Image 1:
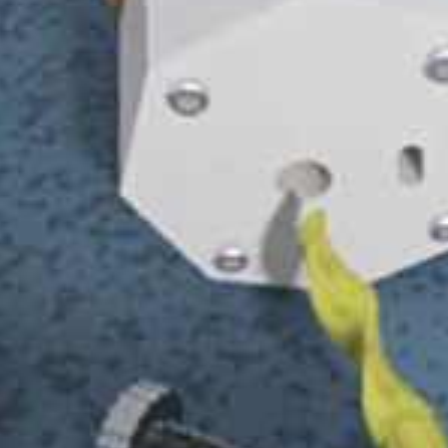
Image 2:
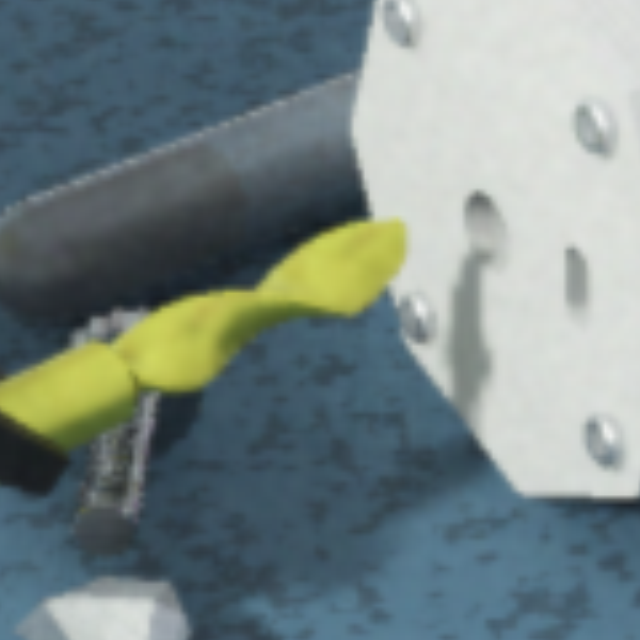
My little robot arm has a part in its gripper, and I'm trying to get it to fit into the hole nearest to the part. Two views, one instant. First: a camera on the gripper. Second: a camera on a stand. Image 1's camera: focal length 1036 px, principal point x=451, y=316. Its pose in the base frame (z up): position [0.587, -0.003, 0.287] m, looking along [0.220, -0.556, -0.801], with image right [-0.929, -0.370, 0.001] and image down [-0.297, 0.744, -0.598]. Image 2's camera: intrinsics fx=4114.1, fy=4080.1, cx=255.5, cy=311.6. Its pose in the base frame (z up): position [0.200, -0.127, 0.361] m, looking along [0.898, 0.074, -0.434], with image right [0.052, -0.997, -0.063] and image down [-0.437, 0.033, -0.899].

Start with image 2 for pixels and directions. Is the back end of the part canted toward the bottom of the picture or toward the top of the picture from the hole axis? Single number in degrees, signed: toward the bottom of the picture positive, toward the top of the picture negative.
6.7
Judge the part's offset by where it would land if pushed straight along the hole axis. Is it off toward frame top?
Yes
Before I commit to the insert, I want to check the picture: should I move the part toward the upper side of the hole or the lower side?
Move it toward the lower side in the picture.
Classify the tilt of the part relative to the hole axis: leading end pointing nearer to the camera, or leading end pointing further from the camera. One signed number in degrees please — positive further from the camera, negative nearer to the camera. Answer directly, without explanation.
10.8
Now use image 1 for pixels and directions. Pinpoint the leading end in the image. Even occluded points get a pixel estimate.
x=311, y=229
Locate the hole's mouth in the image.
x=303, y=181
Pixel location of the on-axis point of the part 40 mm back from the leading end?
x=395, y=408
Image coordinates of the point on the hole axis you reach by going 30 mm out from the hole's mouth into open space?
x=322, y=307
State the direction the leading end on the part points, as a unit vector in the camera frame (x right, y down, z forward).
[-0.40, -0.74, 0.54]
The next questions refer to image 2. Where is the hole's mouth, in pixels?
x=486, y=232
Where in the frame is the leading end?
x=392, y=249
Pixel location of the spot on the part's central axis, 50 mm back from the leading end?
x=79, y=395
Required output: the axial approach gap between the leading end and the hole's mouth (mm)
13.5 mm
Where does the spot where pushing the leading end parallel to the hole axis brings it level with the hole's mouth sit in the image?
x=486, y=221
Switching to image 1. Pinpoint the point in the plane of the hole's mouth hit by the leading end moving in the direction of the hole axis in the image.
x=302, y=175
